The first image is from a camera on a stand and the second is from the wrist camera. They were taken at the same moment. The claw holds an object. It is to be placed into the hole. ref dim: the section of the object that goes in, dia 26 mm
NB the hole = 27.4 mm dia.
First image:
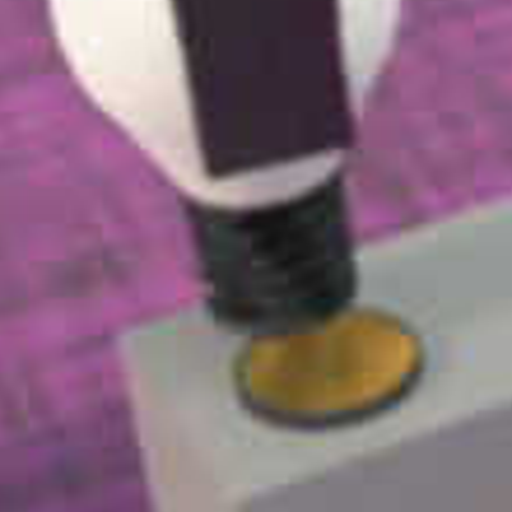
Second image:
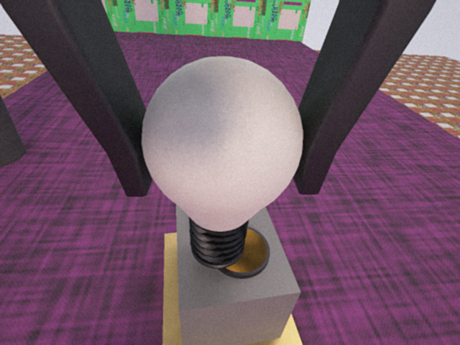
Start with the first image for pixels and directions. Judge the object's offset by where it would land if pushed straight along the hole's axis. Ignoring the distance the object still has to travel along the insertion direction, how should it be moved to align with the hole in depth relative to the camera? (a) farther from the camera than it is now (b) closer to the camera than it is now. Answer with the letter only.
b
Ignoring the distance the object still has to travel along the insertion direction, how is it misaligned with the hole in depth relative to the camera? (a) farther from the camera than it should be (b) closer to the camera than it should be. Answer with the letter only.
a
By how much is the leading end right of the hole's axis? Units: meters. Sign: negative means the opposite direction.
-0.0052
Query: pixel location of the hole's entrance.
(327, 361)
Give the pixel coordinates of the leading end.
(282, 297)
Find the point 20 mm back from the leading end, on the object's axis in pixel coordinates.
(264, 193)
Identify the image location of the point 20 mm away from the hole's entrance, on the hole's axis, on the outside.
(309, 257)
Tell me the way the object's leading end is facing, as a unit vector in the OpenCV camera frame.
[0.09, 0.84, 0.53]
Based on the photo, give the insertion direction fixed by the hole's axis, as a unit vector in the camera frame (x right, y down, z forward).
[0.09, 0.84, 0.54]
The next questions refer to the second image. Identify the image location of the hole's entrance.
(240, 247)
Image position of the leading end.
(217, 246)
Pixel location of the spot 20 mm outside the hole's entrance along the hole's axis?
(244, 220)
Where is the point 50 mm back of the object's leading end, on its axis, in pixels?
(222, 159)
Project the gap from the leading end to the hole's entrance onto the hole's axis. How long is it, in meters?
0.0062 m
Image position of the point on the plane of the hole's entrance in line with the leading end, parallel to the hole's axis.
(217, 253)
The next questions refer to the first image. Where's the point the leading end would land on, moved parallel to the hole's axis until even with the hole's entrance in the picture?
(288, 328)
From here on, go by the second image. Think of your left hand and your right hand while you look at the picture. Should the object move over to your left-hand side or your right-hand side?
It should move over to the right-hand side.
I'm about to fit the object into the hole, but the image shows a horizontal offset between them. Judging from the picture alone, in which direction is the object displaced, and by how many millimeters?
Left, 11.2 mm.
